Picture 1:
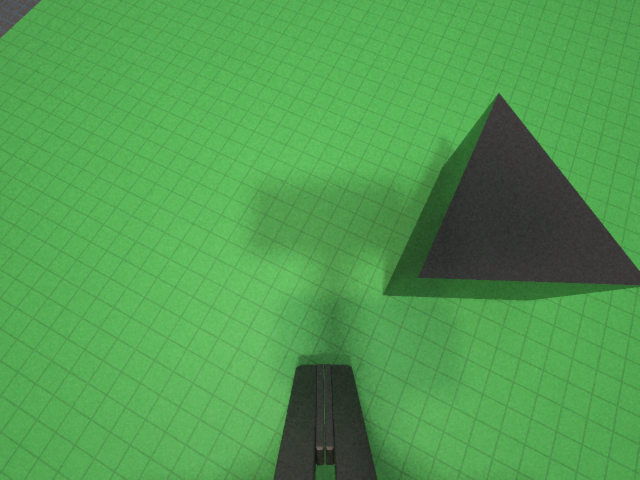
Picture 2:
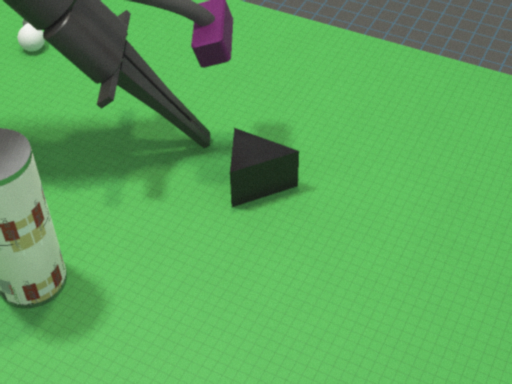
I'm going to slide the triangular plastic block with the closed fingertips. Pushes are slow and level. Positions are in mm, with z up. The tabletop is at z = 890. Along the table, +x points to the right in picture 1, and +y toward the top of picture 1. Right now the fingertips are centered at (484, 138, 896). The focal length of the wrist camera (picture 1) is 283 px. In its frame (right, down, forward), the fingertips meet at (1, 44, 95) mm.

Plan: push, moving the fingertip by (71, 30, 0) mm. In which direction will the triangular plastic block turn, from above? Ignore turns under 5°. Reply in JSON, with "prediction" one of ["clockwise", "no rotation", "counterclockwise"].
{"prediction": "counterclockwise"}

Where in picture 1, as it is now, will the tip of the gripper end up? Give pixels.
(519, 281)

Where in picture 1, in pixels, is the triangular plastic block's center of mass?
(477, 234)
